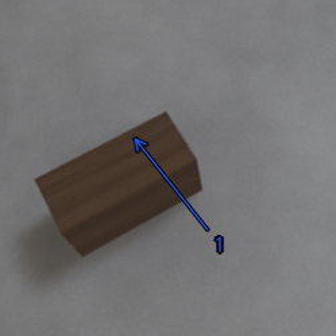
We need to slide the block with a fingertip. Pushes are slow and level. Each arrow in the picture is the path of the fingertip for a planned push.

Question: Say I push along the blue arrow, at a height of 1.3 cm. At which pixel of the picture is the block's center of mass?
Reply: (123, 185)

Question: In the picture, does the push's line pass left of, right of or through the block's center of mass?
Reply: Right of it

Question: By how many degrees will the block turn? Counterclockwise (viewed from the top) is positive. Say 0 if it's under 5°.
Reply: 66
